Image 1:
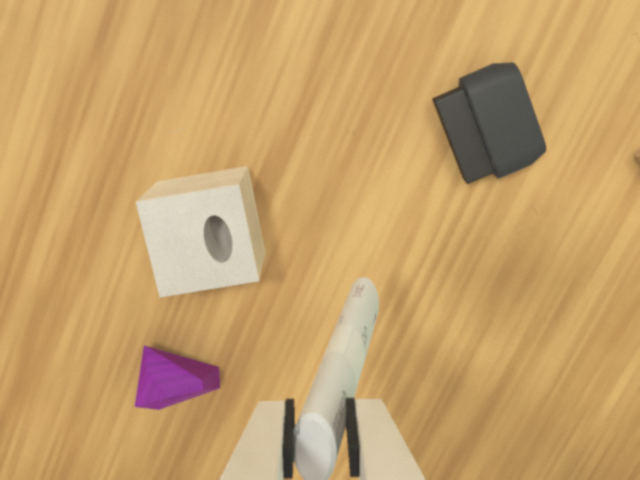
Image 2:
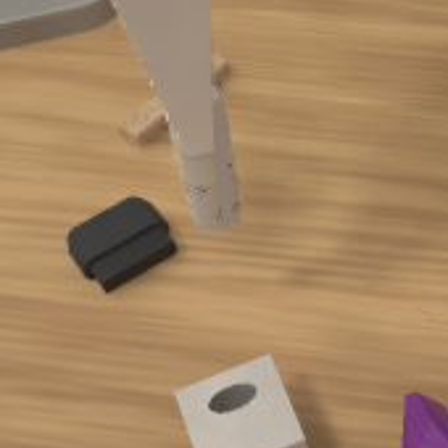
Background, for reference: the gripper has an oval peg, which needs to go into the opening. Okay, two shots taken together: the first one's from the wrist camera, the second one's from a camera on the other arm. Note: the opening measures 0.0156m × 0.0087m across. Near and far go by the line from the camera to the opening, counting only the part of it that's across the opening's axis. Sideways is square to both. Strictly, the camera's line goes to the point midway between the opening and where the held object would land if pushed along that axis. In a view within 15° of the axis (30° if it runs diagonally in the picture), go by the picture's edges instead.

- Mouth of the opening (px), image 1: (218, 239)
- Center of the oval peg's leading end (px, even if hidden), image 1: (364, 302)
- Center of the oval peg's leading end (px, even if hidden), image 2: (218, 218)
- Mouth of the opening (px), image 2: (232, 397)
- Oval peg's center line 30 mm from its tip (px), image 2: (208, 171)
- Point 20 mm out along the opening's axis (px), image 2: (222, 366)
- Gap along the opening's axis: 35.0 mm
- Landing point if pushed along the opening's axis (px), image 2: (235, 280)
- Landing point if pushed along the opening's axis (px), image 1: (356, 261)

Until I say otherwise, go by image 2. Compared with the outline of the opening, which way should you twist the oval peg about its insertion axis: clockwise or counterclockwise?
Twist it counterclockwise.

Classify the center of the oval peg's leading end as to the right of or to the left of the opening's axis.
Right

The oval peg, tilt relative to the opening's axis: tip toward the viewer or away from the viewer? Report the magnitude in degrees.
Away, 11°

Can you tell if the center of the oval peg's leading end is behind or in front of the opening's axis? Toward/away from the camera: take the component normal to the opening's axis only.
Behind

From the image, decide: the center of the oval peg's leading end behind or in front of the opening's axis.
Behind
